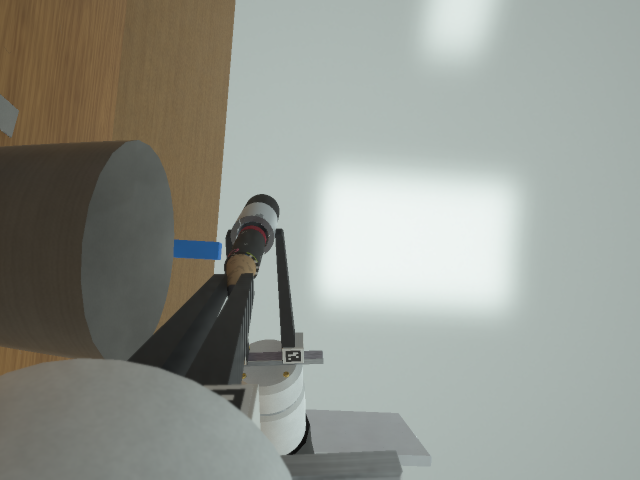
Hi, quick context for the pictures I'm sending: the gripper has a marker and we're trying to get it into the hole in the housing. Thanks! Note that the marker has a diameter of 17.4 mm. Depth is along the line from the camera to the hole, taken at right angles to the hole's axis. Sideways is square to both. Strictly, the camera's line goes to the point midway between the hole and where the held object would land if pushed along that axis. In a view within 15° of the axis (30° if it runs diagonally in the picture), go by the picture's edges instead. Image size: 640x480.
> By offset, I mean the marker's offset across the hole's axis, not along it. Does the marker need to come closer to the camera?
No.
